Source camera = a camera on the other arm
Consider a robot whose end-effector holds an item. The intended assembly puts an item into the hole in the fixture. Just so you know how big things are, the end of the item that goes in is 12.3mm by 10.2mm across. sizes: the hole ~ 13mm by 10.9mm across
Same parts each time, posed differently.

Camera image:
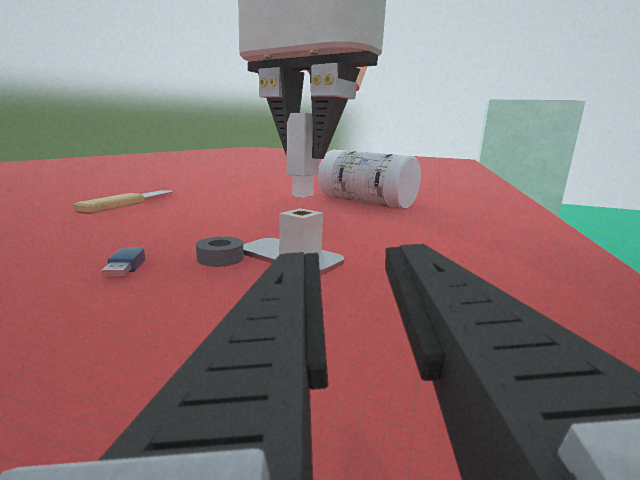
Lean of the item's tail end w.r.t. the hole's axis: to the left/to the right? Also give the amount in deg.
0°
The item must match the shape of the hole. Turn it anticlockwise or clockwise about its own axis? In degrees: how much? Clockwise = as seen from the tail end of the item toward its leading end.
0°
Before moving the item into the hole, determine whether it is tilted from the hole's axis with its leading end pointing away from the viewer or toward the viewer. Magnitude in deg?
0°
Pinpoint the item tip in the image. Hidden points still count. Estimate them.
(302, 195)

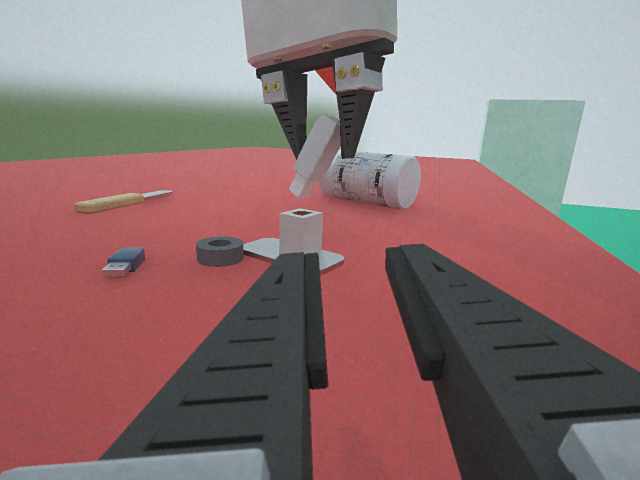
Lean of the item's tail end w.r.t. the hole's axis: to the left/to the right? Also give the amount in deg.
24° right
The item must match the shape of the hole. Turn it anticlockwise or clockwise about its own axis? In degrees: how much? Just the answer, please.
0°
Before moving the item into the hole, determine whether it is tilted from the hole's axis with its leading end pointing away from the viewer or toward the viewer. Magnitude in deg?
14° away
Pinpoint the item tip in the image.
(298, 193)

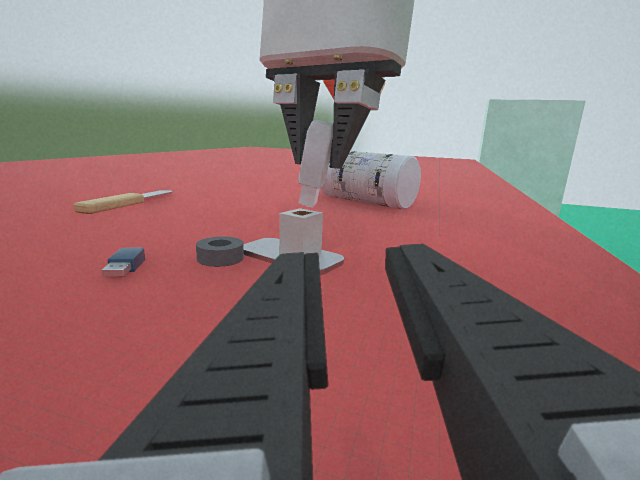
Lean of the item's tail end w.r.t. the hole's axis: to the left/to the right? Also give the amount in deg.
9° right
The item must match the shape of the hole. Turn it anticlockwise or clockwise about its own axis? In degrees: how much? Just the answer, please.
23° clockwise
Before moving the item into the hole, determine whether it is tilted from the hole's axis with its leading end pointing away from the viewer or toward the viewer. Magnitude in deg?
8° away
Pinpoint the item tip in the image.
(307, 203)

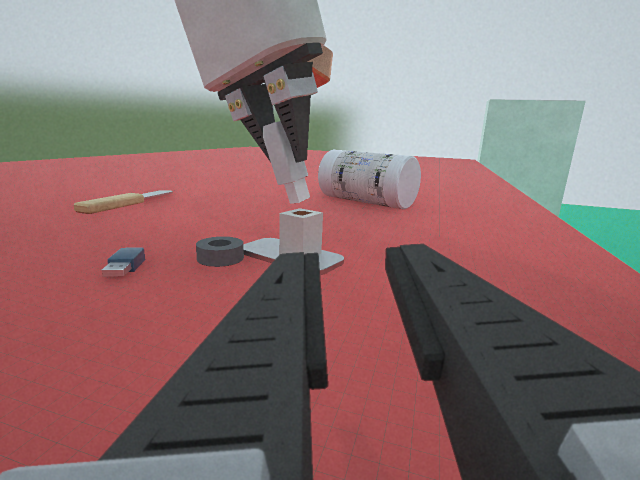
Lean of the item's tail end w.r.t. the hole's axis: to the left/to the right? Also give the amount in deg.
18° left
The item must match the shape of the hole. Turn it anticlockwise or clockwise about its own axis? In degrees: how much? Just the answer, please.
2° anticlockwise
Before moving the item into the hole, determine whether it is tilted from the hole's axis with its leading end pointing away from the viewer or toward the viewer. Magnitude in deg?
1° toward
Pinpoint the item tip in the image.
(299, 200)

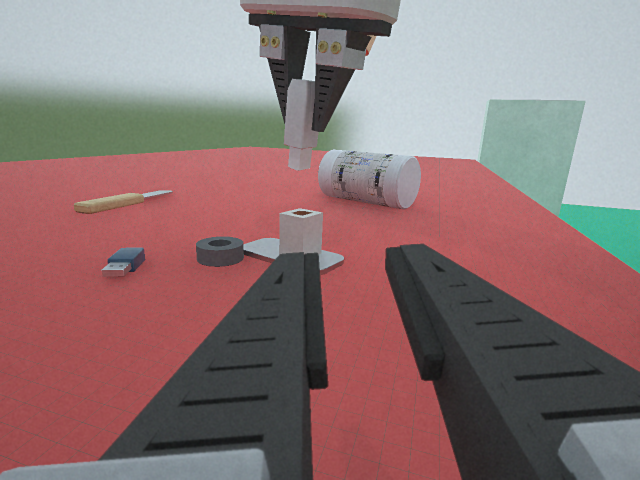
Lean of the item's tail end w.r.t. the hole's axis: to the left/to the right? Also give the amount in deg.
4° right
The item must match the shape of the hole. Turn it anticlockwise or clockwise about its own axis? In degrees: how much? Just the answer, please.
0°
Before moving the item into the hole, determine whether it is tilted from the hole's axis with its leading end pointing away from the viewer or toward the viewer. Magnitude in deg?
9° away
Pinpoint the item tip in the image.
(298, 167)

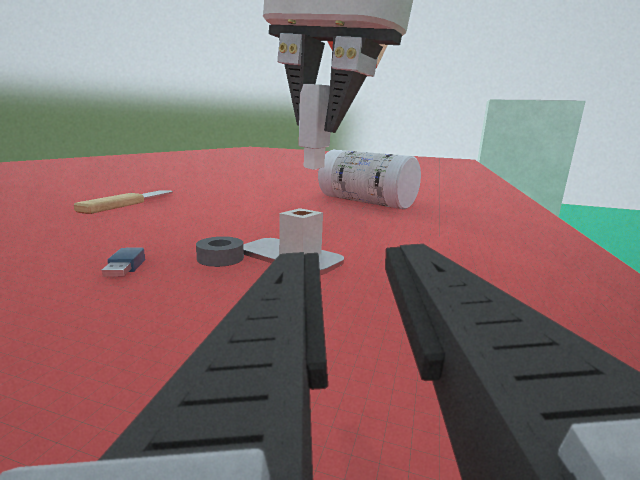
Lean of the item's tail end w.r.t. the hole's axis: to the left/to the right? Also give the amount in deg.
1° right
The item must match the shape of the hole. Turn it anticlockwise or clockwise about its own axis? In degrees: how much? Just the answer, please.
0°
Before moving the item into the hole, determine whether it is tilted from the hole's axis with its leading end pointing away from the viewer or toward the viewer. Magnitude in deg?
7° away
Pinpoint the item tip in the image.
(313, 167)

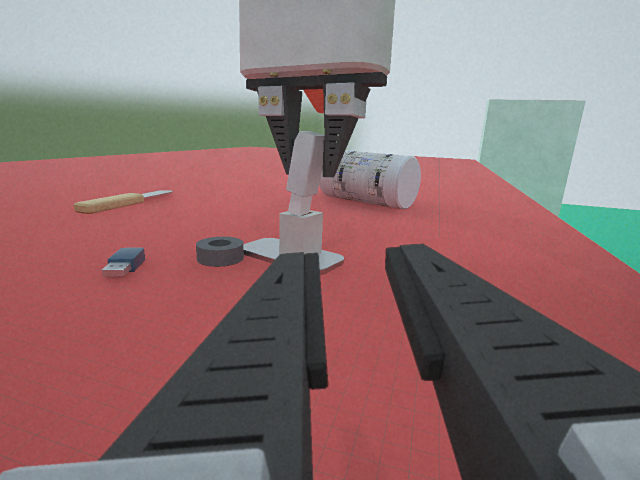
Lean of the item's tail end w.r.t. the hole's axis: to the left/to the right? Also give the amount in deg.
9° right
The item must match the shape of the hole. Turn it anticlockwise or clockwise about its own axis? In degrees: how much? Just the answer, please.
2° clockwise
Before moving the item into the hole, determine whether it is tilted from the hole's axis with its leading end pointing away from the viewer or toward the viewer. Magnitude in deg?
7° away
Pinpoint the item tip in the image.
(297, 212)

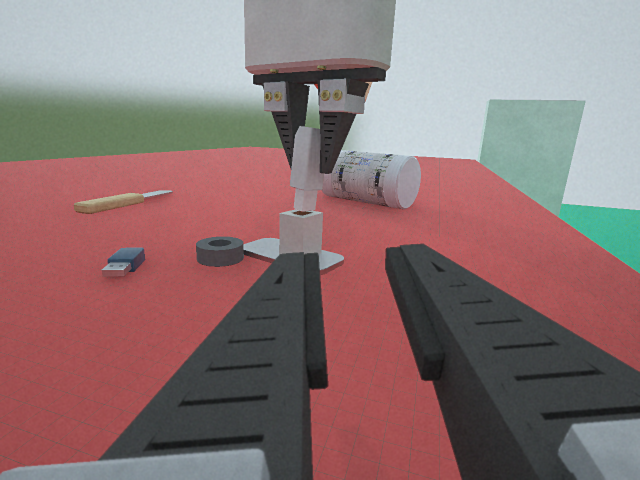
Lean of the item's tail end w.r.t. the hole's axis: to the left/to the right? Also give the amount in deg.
5° right
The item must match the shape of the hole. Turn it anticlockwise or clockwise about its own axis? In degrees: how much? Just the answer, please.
10° anticlockwise
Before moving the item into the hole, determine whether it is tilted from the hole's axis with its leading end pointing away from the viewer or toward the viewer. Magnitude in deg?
0°
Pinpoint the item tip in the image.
(303, 209)
